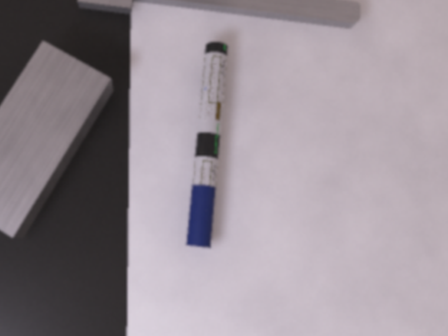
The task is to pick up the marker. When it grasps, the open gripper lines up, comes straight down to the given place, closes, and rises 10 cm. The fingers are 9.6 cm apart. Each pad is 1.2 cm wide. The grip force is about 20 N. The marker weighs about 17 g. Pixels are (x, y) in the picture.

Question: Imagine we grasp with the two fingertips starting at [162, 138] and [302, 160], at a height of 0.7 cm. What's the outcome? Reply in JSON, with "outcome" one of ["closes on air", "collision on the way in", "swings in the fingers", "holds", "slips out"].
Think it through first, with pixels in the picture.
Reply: Way in: clear.
The fingers overlap it by 0.9 cm from their tips.
Width at the pads: 1.5 cm
Once gripped, the pads press on it head-on.
Weight: about 17 g
Center of mass: [207, 143], 0.2 cm horizontally from the middle of where it's gripped
The pads can hold that.
Answer: {"outcome": "holds"}
